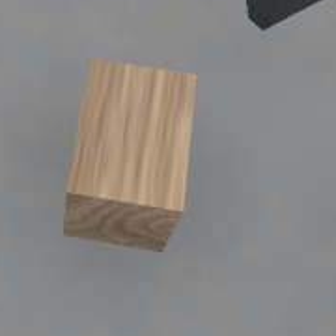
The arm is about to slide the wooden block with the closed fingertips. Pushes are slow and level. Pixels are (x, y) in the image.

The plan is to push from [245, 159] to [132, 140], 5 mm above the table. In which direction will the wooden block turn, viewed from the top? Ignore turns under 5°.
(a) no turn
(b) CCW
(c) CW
b
